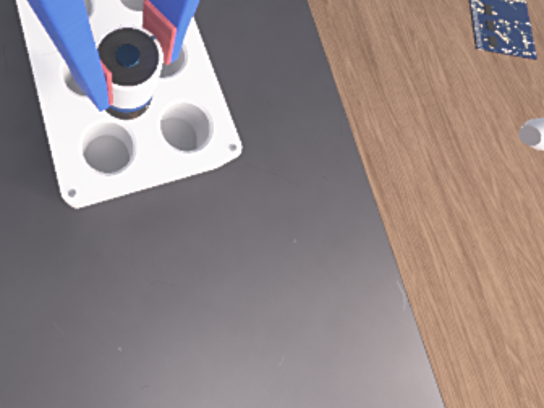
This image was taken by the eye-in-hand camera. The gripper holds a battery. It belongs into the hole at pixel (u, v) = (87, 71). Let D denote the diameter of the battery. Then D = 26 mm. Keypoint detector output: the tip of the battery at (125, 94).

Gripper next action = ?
Swing the battery's tail end 3° to the right and 3° further from the camera, pivoting on its leading end. Shift the battery 21 mm to the left and 24 mm further from the camera. Then guide it straight in.
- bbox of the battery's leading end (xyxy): [99, 69, 152, 120]
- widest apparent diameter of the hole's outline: 50 px
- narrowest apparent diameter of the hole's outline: 45 px
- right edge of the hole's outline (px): (111, 72)
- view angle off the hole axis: 23°
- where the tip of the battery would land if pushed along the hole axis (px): (122, 113)
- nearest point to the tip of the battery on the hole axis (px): (85, 47)
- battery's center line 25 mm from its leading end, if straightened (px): (129, 75)
